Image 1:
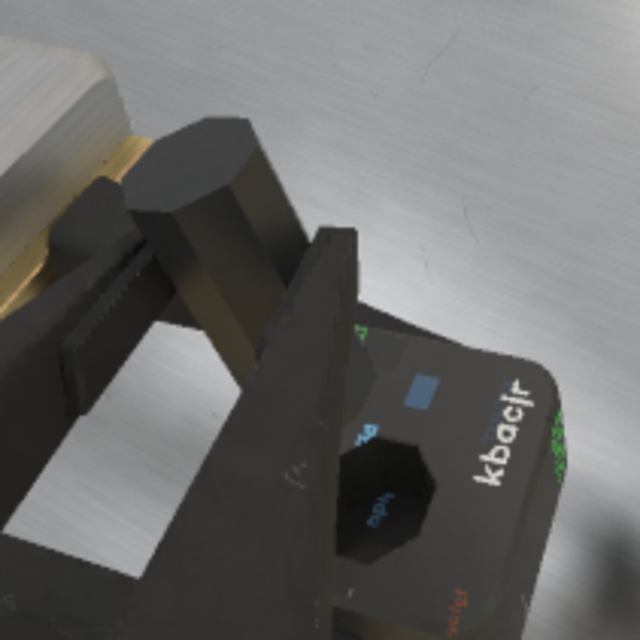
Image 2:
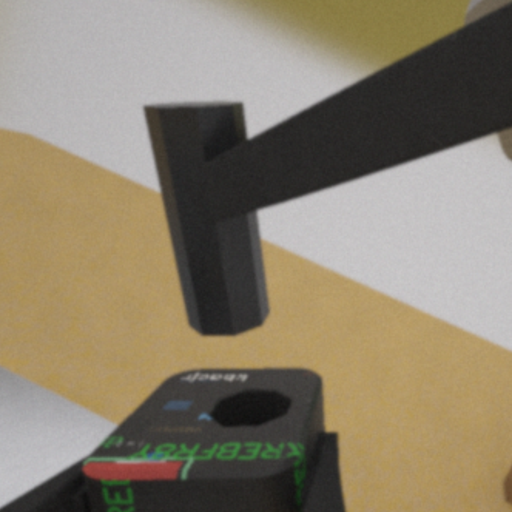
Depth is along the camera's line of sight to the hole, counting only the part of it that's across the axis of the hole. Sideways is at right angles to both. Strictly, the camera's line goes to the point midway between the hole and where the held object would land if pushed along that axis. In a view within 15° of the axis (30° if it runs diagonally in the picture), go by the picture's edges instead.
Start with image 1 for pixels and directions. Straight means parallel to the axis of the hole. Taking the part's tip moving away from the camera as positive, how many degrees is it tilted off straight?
-6°
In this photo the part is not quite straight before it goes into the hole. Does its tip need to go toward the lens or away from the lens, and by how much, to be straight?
Away from the lens, 6°
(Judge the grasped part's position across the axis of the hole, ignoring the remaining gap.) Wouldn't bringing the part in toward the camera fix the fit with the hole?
Yes
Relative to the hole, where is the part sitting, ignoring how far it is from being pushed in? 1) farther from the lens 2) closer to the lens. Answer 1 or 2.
1
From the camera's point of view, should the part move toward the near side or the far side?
Toward the near side.
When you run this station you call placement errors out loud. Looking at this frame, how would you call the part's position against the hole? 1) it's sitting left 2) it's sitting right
1
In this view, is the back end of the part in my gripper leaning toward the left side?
Yes
